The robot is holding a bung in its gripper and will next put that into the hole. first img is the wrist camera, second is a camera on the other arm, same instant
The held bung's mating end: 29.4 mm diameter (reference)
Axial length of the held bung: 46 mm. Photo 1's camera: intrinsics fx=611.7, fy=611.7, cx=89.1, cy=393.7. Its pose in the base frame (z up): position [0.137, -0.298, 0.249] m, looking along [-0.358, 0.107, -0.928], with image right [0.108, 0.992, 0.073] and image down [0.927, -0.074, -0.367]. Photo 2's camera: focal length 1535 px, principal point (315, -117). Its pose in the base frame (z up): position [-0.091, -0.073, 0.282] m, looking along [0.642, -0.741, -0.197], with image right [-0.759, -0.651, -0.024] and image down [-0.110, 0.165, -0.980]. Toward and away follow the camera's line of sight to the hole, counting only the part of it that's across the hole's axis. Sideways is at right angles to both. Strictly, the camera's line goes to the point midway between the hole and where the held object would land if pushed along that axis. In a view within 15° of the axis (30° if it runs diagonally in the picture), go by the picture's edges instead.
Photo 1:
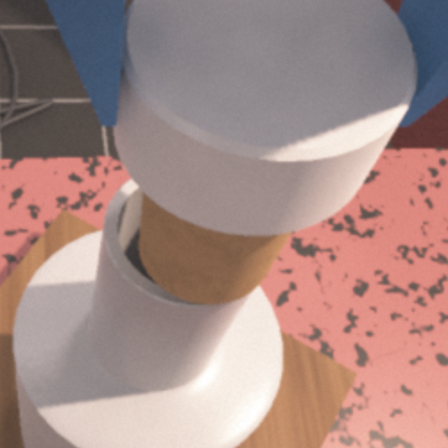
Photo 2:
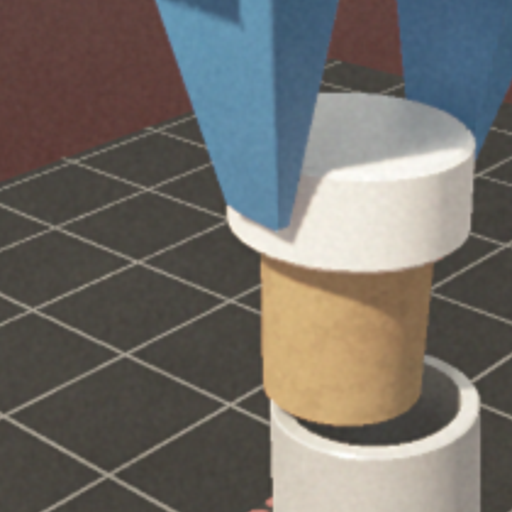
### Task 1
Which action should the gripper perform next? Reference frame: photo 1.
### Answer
Swing the bung's back end 4° right, pivoting on its tip. Shift the bung 0.0045 m left and 0.0038 m away from the camera. Then guide it straight in.
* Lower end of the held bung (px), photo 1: (205, 247)
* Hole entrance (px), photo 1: (188, 231)
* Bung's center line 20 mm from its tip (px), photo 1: (226, 177)
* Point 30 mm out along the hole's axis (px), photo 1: (228, 121)
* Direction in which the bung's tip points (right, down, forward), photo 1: [-0.02, 0.40, 0.92]
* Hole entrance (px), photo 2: (374, 398)
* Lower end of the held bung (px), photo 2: (341, 383)
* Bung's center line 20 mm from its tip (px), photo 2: (346, 275)
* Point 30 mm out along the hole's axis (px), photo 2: (371, 235)
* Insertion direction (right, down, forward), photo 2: [0.02, 0.98, 0.20]
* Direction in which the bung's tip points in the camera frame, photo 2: [-0.04, 0.98, 0.18]
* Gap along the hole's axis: 0.0019 m
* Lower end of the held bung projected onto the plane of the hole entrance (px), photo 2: (342, 393)
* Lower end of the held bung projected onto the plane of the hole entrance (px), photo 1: (202, 252)

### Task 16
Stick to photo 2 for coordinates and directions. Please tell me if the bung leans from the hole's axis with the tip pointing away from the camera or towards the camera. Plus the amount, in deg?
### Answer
1° towards

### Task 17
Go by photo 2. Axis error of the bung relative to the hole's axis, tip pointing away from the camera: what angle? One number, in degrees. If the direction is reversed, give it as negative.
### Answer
-1
